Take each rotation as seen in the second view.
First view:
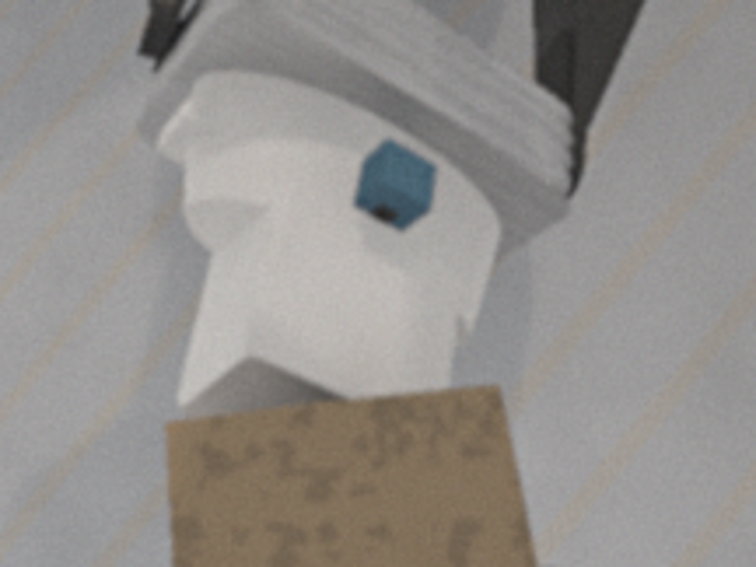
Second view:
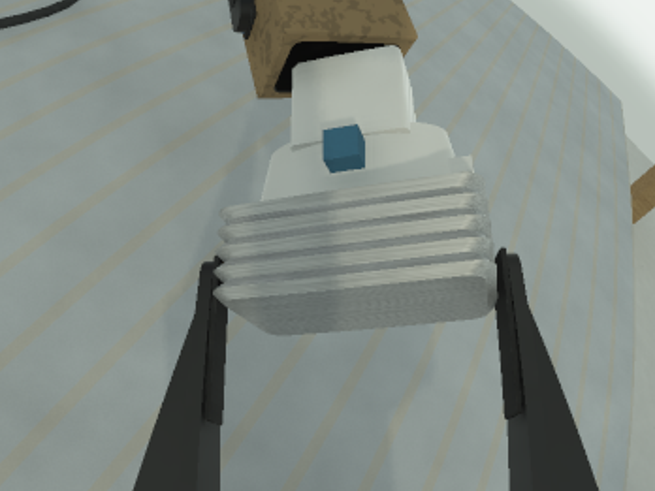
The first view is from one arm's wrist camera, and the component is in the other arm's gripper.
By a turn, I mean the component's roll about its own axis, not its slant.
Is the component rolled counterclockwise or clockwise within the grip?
counterclockwise
